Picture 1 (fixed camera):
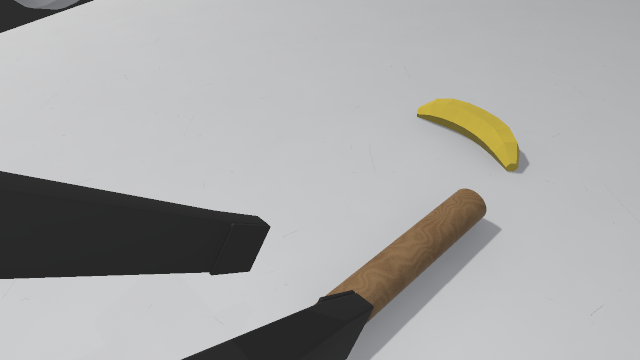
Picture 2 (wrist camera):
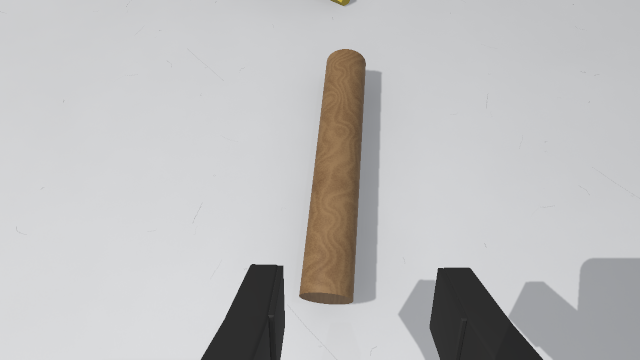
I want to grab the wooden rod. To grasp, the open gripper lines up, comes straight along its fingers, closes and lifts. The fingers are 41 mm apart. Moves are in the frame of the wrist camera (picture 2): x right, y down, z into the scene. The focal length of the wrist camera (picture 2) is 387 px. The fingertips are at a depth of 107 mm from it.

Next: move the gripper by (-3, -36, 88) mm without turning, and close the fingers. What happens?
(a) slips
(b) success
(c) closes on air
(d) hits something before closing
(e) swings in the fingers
b
